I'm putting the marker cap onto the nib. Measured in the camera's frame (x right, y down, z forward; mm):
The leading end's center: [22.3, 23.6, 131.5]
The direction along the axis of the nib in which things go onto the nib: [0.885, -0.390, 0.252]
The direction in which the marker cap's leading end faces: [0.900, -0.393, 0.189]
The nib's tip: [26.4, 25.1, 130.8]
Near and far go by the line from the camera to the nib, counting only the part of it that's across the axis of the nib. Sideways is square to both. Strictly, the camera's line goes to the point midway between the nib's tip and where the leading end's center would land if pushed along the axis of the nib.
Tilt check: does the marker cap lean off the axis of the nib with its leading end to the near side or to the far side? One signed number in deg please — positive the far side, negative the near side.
-3.6
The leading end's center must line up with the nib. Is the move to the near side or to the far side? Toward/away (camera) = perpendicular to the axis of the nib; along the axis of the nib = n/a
Near side
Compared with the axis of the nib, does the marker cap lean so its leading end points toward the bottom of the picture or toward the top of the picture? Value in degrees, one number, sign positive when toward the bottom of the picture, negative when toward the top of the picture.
1.1
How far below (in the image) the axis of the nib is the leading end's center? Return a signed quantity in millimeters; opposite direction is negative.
-3.4
